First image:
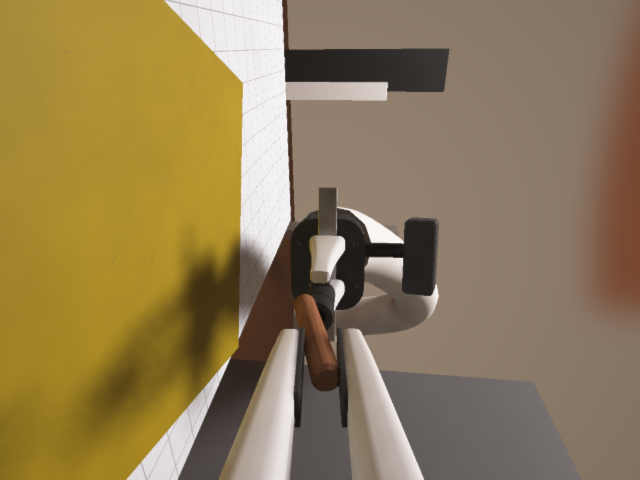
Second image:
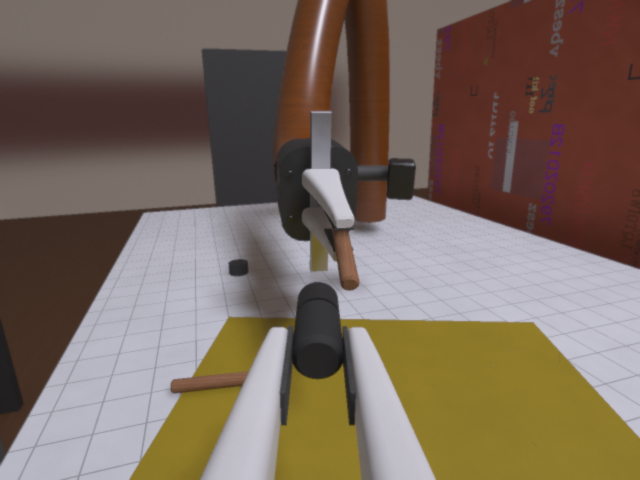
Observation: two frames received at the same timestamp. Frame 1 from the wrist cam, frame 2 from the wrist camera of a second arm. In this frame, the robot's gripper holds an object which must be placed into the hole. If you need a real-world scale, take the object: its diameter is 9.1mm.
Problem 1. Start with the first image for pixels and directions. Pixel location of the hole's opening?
[316, 318]

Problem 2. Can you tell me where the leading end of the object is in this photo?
[304, 303]

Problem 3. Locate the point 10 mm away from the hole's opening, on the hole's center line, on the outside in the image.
[314, 325]

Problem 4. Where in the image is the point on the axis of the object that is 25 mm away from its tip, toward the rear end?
[311, 327]

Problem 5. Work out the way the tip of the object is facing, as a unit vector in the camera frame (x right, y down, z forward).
[-0.14, -0.20, 0.97]

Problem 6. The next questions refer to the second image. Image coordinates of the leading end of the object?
[350, 284]

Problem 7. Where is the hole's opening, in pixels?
[317, 300]

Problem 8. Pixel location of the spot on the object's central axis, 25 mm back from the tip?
[344, 255]

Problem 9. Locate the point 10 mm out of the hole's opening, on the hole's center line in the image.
[317, 289]

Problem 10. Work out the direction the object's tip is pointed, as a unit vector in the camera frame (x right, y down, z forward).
[0.04, 0.51, -0.86]

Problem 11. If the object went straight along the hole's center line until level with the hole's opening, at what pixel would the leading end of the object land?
[354, 307]

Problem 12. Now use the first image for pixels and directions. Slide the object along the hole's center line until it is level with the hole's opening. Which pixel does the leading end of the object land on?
[309, 288]

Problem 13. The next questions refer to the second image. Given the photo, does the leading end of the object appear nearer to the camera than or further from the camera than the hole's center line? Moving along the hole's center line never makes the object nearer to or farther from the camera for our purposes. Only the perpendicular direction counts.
further

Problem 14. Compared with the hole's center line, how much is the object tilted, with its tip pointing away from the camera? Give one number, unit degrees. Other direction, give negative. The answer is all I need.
13

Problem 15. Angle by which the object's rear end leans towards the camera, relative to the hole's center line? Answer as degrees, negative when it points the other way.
13

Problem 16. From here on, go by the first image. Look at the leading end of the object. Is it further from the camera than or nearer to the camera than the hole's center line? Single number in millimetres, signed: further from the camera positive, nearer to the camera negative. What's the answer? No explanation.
-13.8

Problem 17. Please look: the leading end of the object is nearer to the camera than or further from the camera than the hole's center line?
nearer
